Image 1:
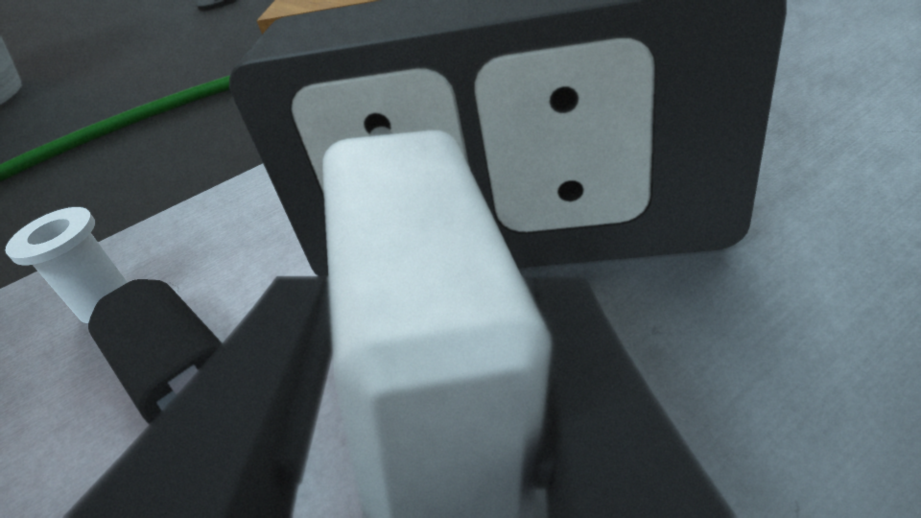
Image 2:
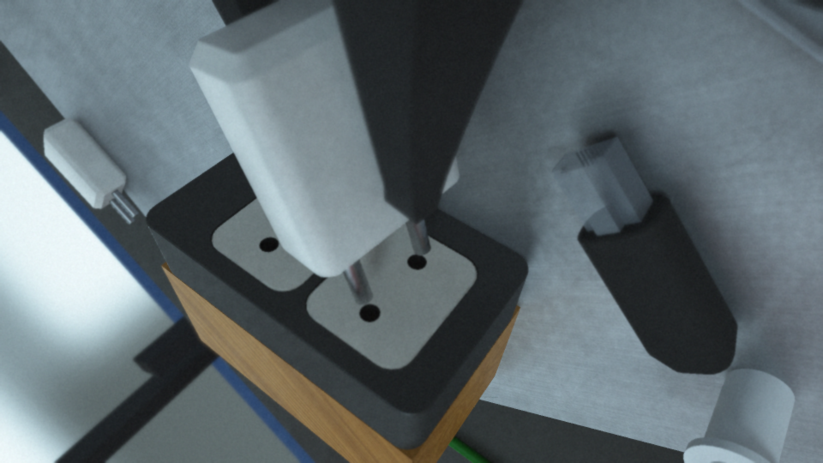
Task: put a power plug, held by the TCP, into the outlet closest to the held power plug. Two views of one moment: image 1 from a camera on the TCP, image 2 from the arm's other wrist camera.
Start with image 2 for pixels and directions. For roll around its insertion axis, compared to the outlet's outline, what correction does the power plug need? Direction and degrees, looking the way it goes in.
Counterclockwise 10°
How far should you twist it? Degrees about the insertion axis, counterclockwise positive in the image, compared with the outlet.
+10
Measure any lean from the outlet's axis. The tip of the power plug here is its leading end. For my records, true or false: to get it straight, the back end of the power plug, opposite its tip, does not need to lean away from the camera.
True
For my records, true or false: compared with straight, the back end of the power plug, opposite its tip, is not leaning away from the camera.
False
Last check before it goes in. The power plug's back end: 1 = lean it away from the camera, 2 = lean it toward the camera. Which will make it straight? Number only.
2
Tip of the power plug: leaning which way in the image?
Right
